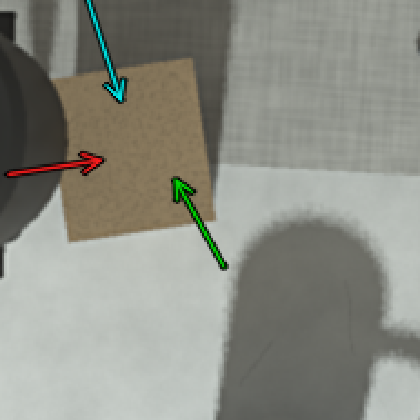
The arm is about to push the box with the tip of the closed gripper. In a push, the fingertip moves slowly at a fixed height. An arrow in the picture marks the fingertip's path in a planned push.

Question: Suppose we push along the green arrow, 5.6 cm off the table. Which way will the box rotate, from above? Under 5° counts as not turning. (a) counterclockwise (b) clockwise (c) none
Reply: a
